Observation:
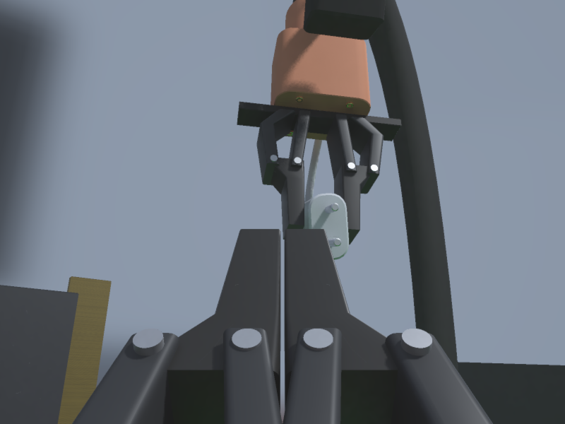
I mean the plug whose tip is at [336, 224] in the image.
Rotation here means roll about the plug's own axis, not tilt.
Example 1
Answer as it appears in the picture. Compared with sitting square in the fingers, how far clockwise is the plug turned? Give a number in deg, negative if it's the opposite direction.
-7.4

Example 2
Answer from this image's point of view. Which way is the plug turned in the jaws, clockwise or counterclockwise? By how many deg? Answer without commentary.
Counterclockwise, 7.4°

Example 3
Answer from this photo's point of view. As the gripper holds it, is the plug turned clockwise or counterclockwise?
Counterclockwise

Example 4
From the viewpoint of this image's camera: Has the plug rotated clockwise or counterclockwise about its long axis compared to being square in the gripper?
Counterclockwise
